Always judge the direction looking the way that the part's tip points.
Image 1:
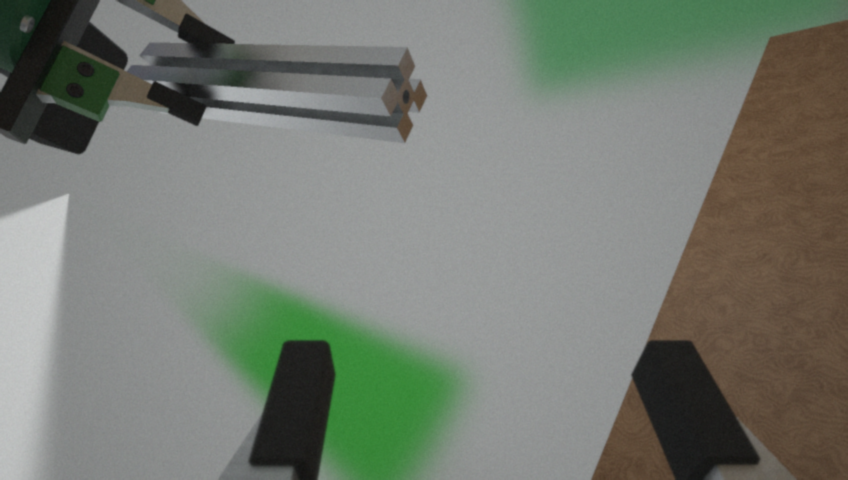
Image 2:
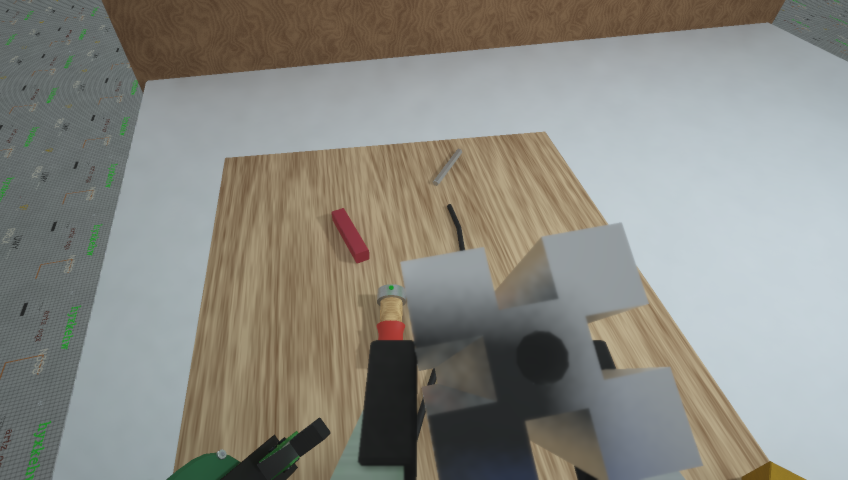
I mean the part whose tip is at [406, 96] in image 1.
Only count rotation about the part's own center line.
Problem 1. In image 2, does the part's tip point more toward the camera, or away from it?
away
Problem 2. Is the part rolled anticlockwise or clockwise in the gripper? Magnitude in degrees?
11° anticlockwise
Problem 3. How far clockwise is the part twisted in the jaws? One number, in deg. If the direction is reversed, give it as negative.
-11
